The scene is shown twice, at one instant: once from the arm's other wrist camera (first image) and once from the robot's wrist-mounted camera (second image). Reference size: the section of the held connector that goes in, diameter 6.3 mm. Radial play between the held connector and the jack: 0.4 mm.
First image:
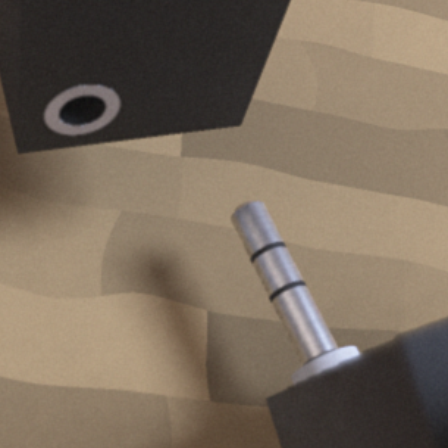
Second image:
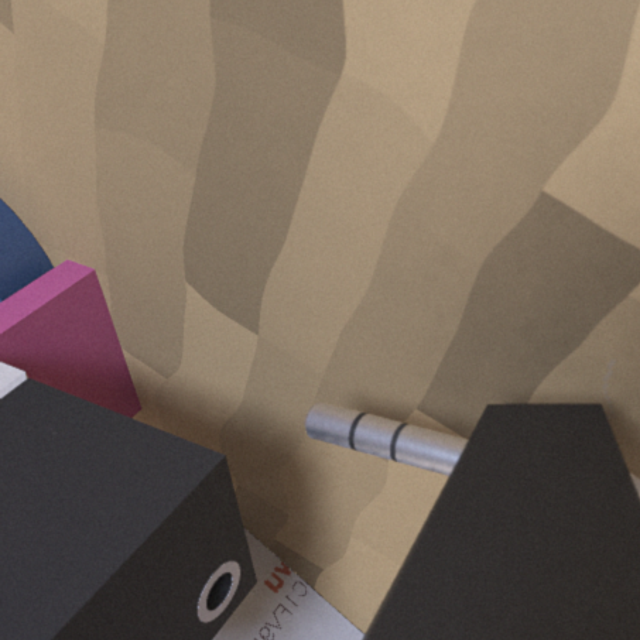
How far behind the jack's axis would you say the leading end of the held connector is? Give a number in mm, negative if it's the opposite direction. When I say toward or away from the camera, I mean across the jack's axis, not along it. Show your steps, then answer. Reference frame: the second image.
The second image: tip at (312, 418), jack at (219, 591)
The first image: tip at (245, 207), jack at (82, 110)
Let g be the gap along the axis, d the offset away from the second image's camera, and s the offset downward in the second image
s ≈ -32.3 mm
In the second image it looks -0.2 mm out along the axis: 0.9 g + 0.44 d + 0.05 s = -0.2
In the first image it looks 22.4 mm across the axis (right is positive): -0.96 d - 0.29 s = 22.4
Solving: g = 8.2 mm, d = -13.6 mm
Answer: -13.6
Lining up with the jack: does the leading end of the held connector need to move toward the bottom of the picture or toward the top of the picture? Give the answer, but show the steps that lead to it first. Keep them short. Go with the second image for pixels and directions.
Tip at (312, 418), jack at (219, 591)
Gap along the axis ≈ 8.3 mm
Pushed straight in, it lands at (269, 402)
Its miss has a component of 194.2 px toward the top of the picture
Scale that way ≈ 6.01 px/mm
Offset = 194.2 / 6.01 = 32.3 mm
Answer: Down
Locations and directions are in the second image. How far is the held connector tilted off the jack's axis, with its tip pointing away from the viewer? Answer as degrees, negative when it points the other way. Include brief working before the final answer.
Tip at (312, 418)
20 mm back along its center line: (418, 447)
If it were straight, that would be at (419, 459)
The difference has a component of 4.7 px toward the viewer
At about 2.08 px/mm, that's 4.7 / 2.08 = 2.3 mm
Its rear end leans asin(2.3 / 20) = 7° that way, so its tip points away from the viewer
Answer: 7
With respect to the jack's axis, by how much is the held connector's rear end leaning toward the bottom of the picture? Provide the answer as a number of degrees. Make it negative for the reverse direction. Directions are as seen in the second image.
-4
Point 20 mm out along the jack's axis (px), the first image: (114, 228)
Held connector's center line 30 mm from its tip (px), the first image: (323, 363)
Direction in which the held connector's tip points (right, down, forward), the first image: [-0.37, -0.86, 0.35]
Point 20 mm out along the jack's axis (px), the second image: (319, 634)
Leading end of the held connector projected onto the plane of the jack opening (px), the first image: (231, 167)
